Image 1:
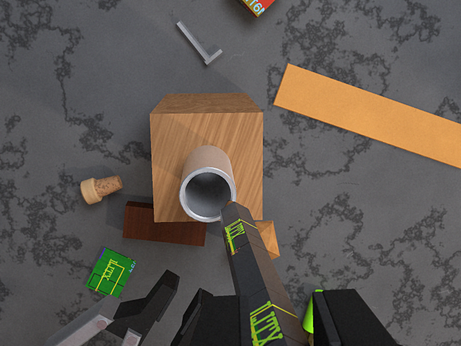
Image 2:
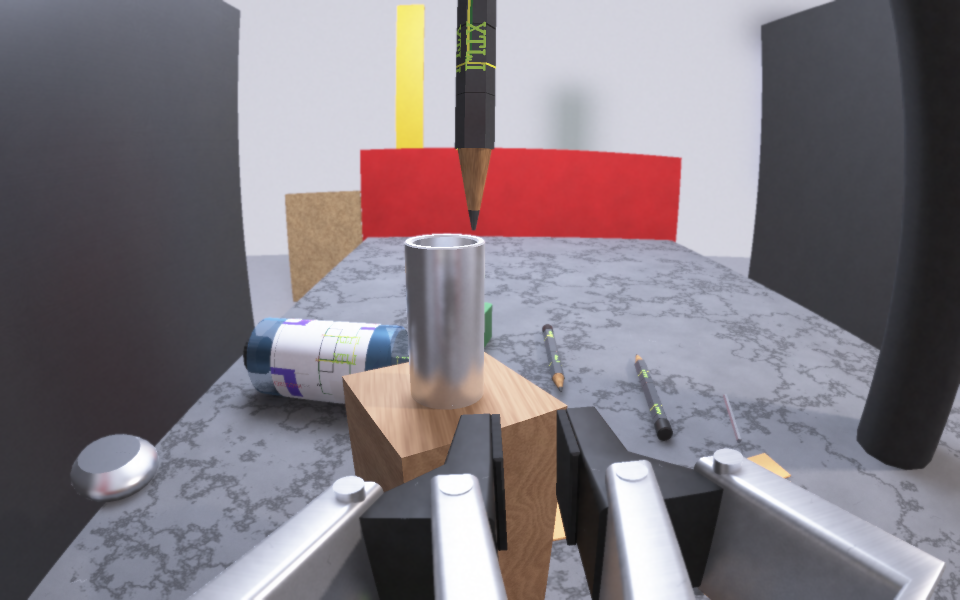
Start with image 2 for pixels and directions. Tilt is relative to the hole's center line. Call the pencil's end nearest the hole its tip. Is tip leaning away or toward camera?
toward

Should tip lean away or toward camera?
away

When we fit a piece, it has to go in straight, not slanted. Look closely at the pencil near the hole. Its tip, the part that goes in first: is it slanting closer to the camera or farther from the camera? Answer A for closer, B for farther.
A

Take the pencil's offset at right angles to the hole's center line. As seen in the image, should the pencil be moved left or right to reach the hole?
Left

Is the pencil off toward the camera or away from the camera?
away from the camera

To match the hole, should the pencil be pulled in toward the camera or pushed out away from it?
Pulled in
